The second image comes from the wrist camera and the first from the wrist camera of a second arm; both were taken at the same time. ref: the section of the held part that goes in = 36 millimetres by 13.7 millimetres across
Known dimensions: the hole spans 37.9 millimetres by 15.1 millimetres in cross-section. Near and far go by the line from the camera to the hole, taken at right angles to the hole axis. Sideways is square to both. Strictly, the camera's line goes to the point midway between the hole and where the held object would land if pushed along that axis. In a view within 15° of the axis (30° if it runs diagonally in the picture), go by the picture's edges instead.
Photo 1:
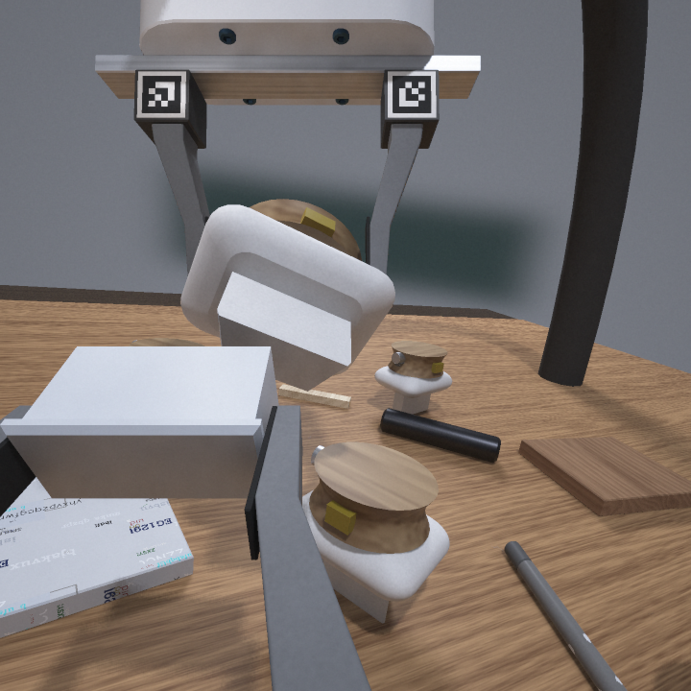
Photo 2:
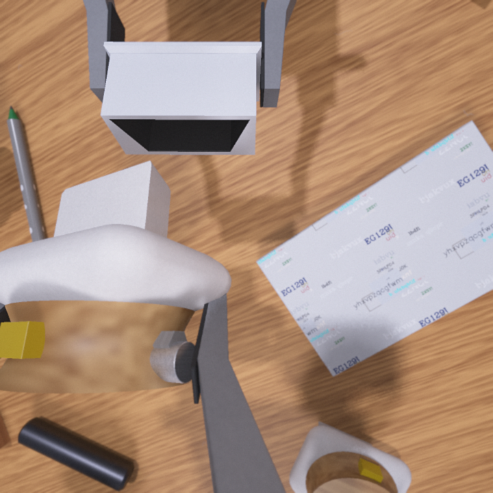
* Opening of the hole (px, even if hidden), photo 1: [183, 378]
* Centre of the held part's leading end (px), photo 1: [276, 359]
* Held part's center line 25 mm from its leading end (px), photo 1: [286, 305]
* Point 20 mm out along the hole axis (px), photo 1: [205, 325]
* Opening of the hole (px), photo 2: [184, 136]
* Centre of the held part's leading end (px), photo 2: [123, 186]
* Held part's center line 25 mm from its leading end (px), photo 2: [112, 268]
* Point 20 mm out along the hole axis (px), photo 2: [180, 199]
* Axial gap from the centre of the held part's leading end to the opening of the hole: 13.0 mm
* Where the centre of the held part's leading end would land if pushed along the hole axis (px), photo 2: [128, 147]
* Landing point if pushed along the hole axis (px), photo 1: [269, 395]
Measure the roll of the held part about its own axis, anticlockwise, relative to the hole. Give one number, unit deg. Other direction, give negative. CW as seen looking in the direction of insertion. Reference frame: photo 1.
28
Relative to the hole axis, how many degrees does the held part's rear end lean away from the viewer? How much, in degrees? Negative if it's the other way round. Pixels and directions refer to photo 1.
0
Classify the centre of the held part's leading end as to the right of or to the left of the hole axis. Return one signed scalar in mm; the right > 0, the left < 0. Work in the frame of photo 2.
-15.7
